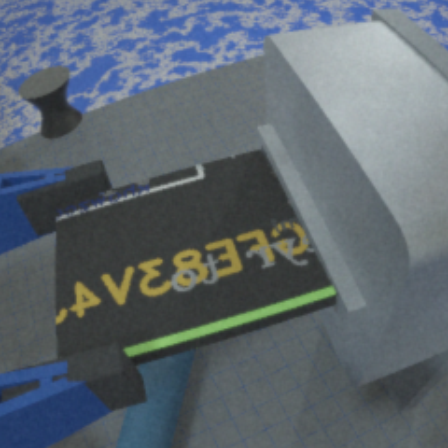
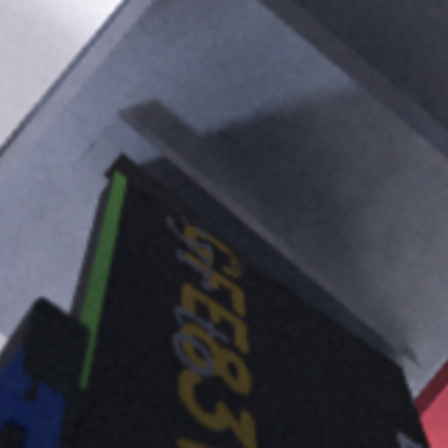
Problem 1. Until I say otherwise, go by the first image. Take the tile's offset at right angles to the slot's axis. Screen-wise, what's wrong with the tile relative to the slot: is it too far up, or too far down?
It's too far up on the screen.
